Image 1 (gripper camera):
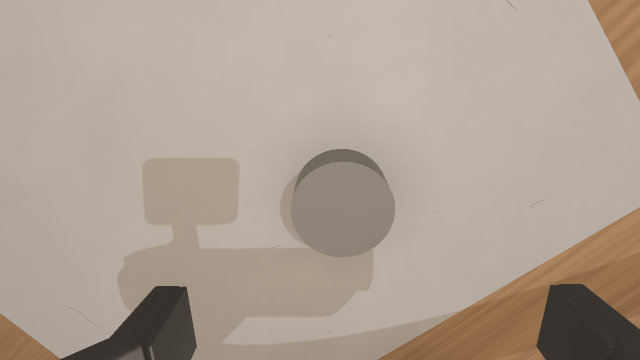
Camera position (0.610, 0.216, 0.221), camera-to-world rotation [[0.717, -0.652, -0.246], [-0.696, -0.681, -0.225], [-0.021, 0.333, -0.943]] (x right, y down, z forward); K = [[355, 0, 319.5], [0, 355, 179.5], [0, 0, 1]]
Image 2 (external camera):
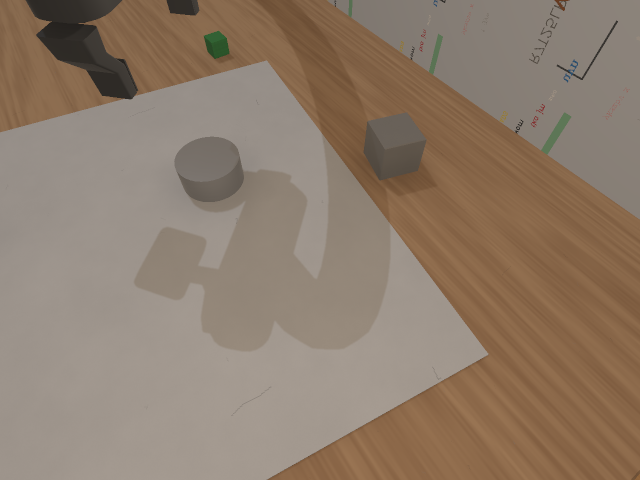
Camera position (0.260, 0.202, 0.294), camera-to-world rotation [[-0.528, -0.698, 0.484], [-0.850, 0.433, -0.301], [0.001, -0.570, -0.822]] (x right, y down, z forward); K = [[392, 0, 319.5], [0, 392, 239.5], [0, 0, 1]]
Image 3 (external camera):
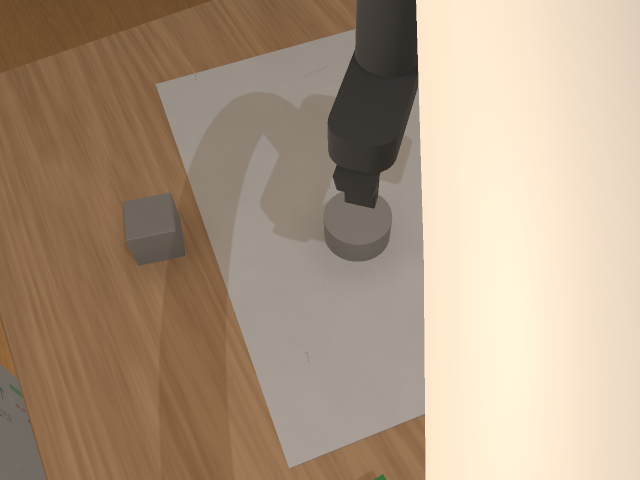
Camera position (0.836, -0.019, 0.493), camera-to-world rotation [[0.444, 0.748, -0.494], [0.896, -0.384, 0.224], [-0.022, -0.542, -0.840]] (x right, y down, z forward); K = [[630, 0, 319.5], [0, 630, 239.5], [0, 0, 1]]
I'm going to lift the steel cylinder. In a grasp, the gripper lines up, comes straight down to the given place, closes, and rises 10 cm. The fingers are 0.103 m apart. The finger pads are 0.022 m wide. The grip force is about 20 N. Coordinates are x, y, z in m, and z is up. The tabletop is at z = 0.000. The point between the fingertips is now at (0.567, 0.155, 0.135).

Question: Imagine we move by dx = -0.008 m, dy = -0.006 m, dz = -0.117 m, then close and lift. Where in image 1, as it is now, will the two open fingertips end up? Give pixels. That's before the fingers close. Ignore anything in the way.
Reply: (259, 198) and (427, 196)

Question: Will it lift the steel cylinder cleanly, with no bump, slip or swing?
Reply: Yes.

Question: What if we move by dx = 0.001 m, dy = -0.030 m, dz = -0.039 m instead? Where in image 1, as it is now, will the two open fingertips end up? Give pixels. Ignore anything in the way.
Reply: (282, 292) and (530, 291)

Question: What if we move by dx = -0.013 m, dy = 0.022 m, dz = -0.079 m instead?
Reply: (197, 196) and (403, 193)

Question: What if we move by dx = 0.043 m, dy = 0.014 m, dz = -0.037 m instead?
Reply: (275, 154) and (568, 150)

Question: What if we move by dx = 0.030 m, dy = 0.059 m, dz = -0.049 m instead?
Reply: (167, 83) and (447, 77)

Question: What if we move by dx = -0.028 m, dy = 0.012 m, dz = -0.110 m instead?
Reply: (213, 204) and (385, 202)

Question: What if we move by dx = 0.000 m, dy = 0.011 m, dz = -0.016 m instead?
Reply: (183, 264) and (496, 262)
